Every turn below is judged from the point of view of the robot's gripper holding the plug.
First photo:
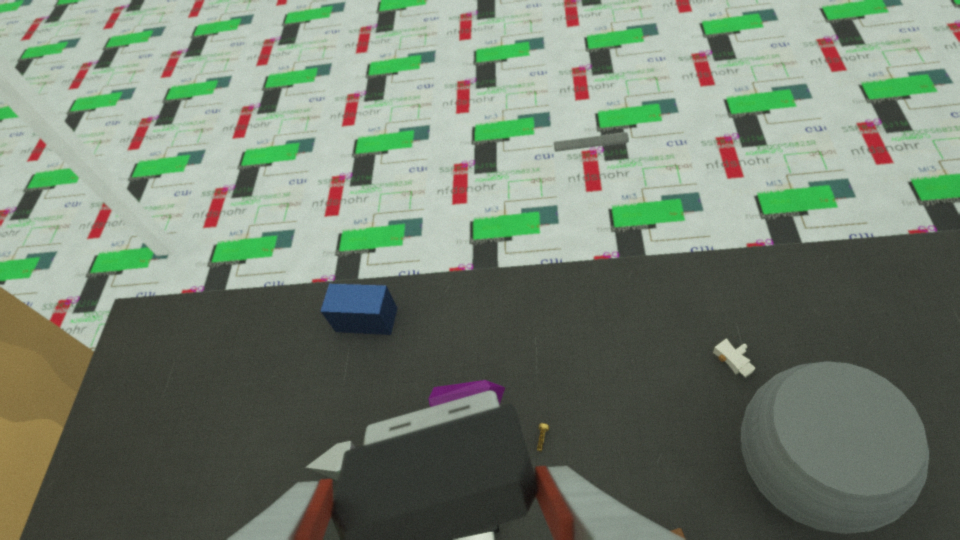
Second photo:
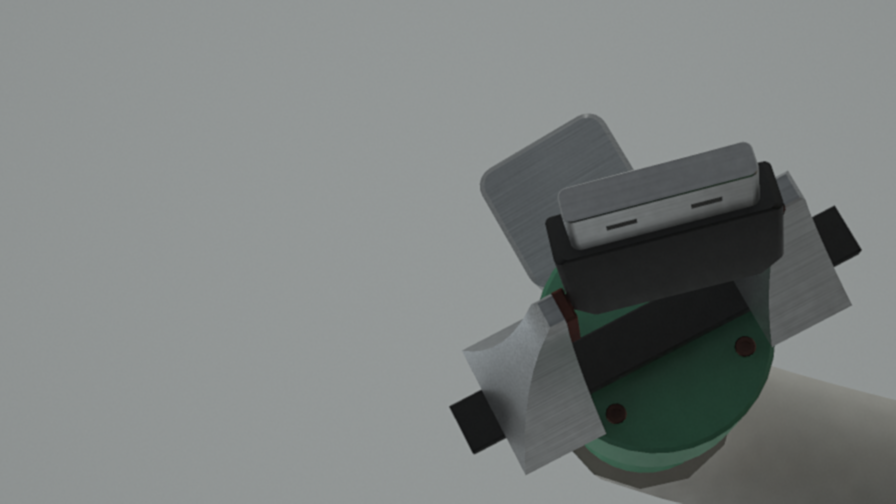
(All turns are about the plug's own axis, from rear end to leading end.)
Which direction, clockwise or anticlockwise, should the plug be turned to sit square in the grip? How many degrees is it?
15° clockwise
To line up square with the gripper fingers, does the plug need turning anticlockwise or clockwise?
Clockwise
